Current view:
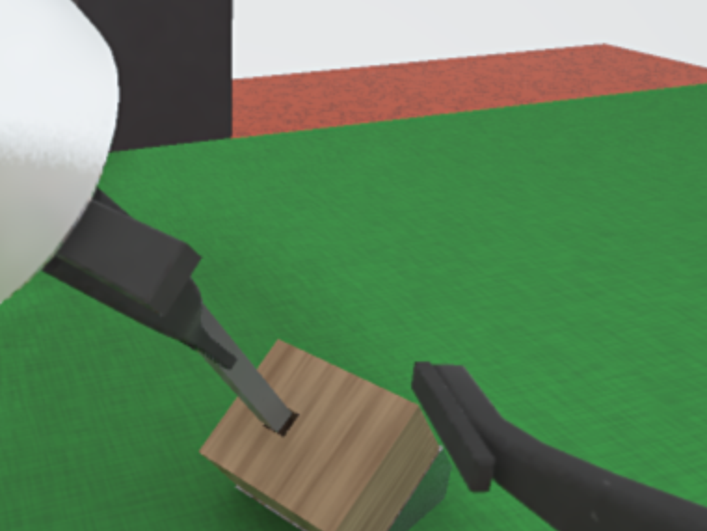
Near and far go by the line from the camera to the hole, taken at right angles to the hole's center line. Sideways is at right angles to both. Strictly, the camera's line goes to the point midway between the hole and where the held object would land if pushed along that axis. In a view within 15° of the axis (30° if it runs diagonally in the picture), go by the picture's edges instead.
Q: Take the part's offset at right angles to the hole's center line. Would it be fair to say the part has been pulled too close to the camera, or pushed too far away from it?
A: pushed

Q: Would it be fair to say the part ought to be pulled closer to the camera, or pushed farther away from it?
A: pulled
